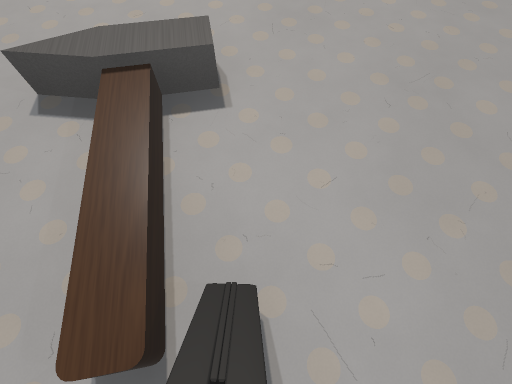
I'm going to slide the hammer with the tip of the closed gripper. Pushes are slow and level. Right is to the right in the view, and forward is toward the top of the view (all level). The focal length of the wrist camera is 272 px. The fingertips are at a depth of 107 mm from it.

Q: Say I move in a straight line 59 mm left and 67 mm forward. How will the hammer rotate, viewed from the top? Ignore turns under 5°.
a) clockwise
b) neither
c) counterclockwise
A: a

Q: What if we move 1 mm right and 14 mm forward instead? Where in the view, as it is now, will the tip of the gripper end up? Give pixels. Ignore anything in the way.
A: (236, 258)

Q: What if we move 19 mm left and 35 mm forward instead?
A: (193, 211)
